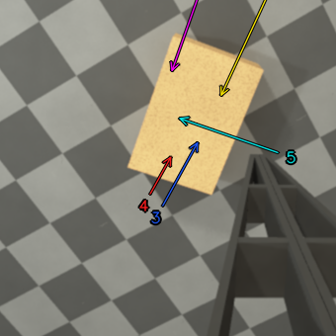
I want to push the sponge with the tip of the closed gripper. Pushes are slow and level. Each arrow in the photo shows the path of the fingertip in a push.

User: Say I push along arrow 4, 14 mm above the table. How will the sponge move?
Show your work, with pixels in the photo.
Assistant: The push goes from (150, 194) to (170, 157).
In the photo, it goes mostly up.
The center of mass is at (193, 114).
The push's line passes through the center of mass.
Pushing up, through the center of mass, slides it with almost no turn.
Answer: It slides along with almost no turn.
